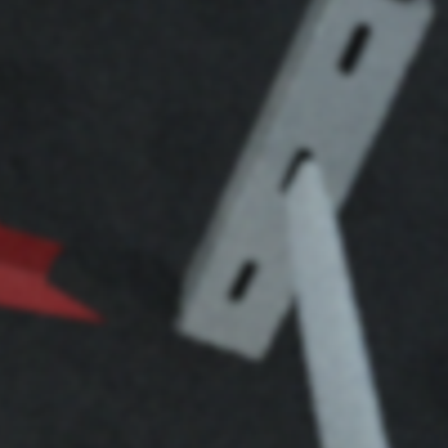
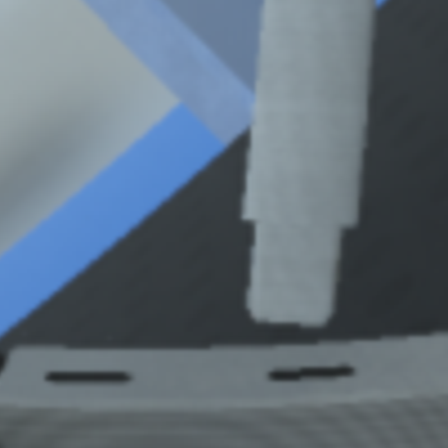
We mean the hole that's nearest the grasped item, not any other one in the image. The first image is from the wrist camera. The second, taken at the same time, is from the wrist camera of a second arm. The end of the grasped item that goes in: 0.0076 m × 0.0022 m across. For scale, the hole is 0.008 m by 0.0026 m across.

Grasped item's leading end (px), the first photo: [300, 179]
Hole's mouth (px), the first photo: [296, 171]
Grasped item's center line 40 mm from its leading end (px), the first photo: [344, 403]
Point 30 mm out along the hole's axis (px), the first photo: [293, 287]
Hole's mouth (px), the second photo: [311, 373]
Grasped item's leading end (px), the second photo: [289, 321]
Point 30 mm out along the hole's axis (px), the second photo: [300, 63]
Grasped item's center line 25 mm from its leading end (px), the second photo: [315, 54]
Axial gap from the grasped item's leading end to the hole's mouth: 5.6 mm
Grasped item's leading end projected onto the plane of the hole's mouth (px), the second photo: [291, 374]
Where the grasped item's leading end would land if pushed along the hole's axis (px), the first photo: [301, 161]

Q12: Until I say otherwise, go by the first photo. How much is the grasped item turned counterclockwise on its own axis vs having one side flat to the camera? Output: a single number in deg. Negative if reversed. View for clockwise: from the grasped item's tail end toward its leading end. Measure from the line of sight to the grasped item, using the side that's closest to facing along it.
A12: -31

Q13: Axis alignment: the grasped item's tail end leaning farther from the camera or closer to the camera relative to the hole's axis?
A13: Farther

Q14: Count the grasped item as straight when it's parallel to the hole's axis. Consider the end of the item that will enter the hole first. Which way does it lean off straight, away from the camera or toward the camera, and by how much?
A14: Toward the camera, 11°

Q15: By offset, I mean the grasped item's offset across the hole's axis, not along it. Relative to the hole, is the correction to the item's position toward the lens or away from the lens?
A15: Away from the lens

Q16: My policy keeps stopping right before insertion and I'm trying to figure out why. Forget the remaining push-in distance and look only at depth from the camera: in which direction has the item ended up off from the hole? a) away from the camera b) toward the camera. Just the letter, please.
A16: b

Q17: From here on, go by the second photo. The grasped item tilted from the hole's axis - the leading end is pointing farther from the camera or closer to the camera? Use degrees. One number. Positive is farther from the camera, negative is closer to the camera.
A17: -11
